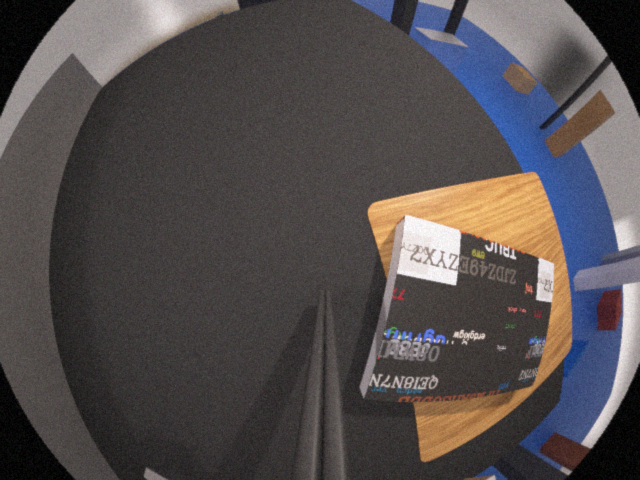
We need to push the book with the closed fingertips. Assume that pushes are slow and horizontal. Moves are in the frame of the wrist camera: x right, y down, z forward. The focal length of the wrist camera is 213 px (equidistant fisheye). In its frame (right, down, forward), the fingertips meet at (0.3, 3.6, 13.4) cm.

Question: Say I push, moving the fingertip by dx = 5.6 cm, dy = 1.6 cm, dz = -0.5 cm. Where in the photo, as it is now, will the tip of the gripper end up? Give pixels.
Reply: (408, 316)

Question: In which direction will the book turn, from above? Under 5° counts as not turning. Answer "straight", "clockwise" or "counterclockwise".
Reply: straight
